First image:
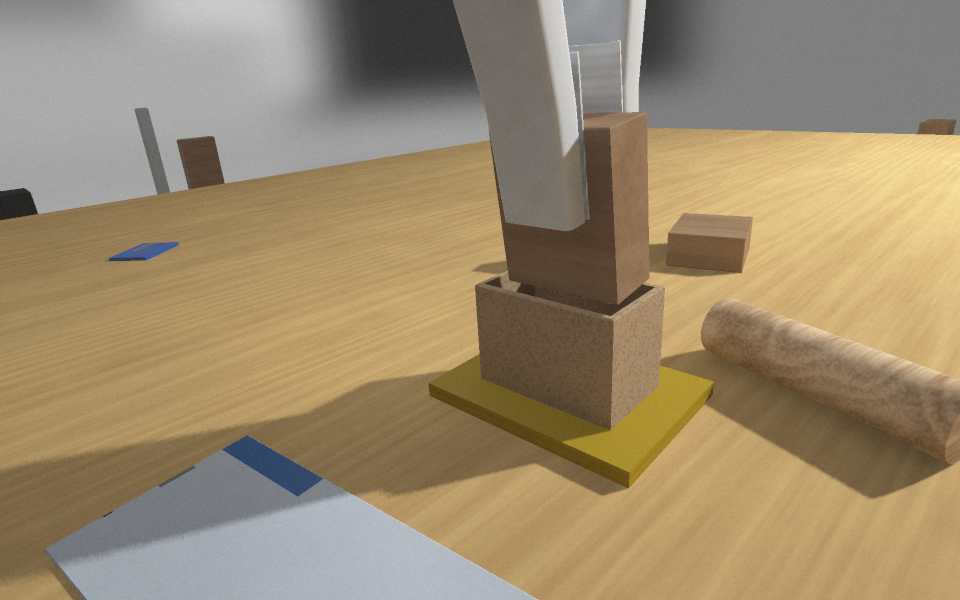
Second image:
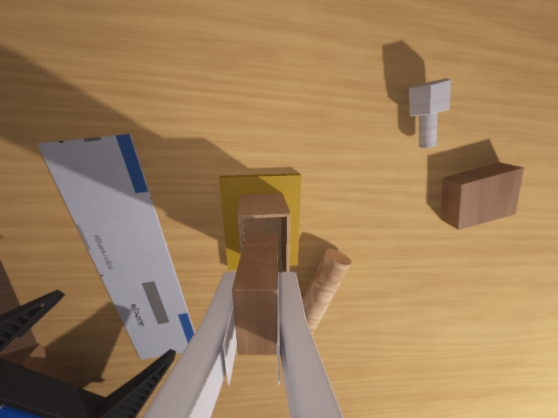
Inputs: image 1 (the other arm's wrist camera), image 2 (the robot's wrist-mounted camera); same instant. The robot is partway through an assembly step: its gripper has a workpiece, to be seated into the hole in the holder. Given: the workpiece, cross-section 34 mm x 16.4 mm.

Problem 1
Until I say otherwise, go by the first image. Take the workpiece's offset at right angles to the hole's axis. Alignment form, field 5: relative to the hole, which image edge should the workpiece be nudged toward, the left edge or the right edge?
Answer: Left edge
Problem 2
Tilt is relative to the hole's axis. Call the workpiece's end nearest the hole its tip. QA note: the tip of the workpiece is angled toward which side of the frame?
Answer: Right
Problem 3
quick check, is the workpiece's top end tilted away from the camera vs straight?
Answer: no
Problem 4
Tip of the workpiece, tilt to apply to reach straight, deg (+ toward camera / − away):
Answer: 5°
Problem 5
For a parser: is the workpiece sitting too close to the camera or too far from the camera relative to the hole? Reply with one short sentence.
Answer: It is too close to the camera.
